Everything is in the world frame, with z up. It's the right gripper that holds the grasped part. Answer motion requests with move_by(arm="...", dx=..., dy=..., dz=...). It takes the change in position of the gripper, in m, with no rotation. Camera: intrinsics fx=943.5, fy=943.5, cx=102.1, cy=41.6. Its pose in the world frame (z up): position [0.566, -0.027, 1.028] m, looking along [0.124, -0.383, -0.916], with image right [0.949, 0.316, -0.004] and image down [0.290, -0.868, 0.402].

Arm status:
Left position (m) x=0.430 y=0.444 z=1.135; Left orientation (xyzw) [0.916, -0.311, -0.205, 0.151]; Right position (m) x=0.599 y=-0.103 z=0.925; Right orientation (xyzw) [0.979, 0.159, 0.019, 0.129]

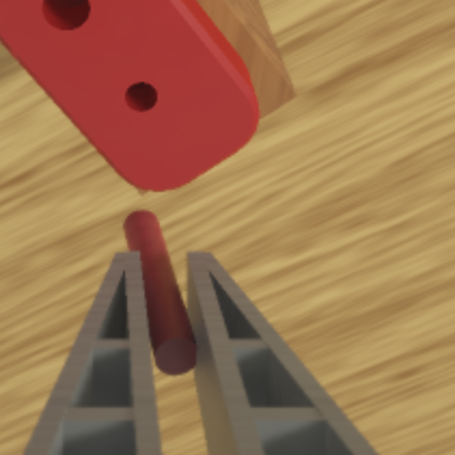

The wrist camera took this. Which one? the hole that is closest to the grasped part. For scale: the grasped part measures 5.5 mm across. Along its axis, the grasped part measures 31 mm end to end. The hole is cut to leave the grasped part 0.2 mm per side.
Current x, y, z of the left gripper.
x=0.430 y=0.444 z=1.135
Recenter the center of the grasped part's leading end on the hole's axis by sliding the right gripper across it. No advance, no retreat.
move_by(arm="right", dx=-0.001, dy=0.006, dz=0.000)
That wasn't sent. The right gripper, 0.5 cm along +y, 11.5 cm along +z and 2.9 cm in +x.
move_by(arm="right", dx=0.029, dy=0.005, dz=0.115)
